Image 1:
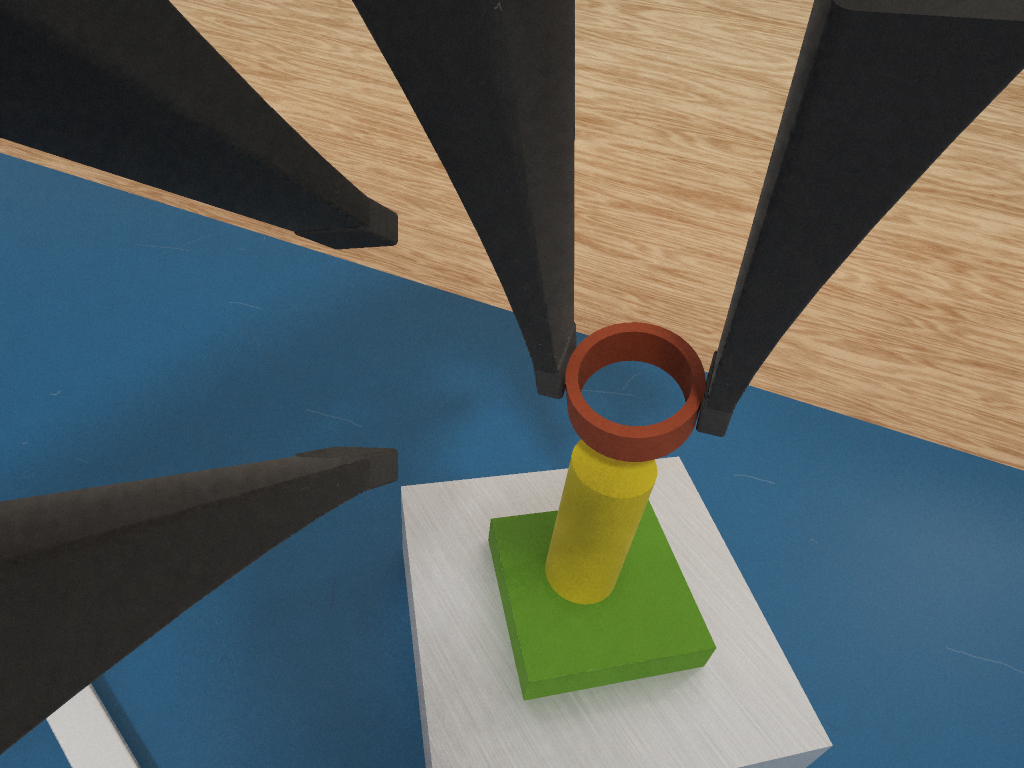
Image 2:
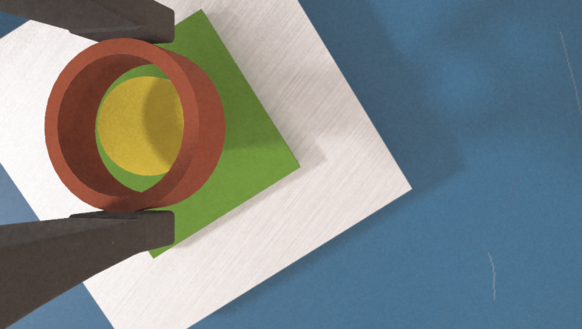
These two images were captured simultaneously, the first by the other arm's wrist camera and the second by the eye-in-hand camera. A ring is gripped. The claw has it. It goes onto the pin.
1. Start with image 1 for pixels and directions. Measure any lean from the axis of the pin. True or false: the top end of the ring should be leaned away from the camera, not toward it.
True
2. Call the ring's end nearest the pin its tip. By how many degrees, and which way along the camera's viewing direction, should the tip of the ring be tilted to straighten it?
19° toward the camera
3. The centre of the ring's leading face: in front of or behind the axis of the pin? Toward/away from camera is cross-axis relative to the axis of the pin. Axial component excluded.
behind
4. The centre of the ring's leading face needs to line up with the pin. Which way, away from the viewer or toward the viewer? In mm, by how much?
4.7 mm toward
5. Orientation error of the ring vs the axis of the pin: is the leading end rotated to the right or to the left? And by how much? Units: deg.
6° right
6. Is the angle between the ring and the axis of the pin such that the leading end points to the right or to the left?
right
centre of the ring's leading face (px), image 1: [631, 404]
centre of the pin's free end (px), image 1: [614, 463]
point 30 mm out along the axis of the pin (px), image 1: [637, 389]
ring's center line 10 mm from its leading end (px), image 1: [633, 385]
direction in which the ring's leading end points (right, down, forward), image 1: [0.11, 0.53, 0.84]
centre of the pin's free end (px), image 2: [147, 126]
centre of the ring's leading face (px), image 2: [151, 128]
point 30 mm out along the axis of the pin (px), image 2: [122, 132]
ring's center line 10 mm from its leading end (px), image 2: [129, 126]
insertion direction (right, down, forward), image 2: [-0.04, -0.10, 0.99]
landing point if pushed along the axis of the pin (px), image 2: [165, 125]
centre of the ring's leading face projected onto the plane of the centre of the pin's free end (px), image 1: [616, 452]
